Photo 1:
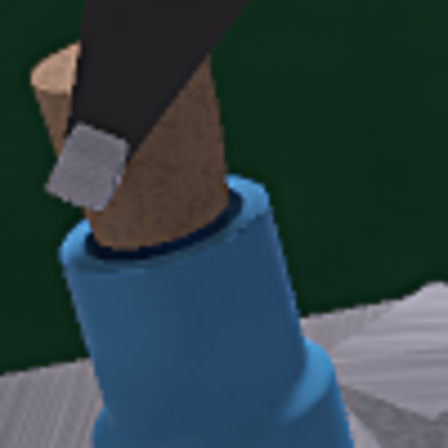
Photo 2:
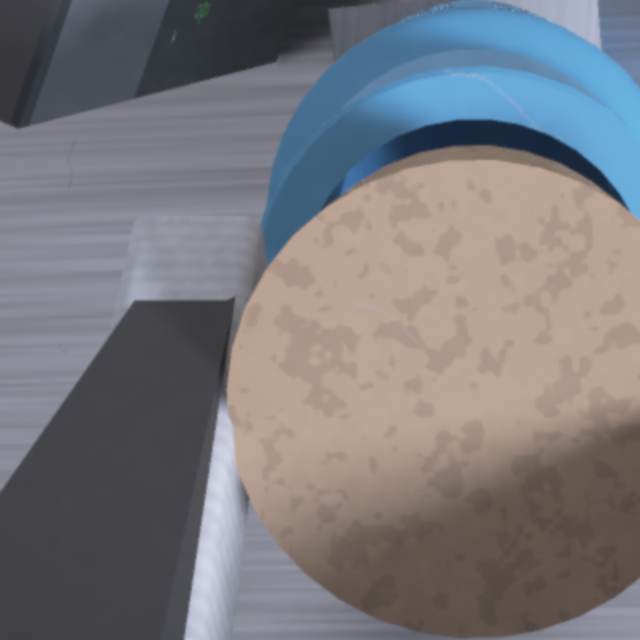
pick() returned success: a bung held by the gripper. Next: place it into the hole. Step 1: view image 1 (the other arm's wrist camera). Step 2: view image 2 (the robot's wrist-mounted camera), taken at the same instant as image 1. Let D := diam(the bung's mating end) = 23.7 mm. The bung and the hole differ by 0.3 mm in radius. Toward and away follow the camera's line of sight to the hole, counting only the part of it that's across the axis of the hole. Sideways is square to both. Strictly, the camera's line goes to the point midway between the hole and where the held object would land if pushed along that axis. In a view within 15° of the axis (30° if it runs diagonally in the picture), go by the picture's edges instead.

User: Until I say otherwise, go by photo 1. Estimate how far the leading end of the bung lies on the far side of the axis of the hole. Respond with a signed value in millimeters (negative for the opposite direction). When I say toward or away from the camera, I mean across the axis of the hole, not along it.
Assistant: 0.0
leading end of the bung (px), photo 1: (162, 215)
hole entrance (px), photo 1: (164, 222)
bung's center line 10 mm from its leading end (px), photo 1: (146, 157)
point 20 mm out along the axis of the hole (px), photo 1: (132, 105)
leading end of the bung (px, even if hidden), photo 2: (475, 297)
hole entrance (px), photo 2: (475, 294)
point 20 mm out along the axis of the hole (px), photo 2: (475, 368)
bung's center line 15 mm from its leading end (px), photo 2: (475, 350)
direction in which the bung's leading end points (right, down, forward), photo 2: [0.00, -0.22, 0.98]
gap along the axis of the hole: 1.1 mm
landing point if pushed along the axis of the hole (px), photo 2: (475, 294)
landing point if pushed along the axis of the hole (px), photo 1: (164, 222)
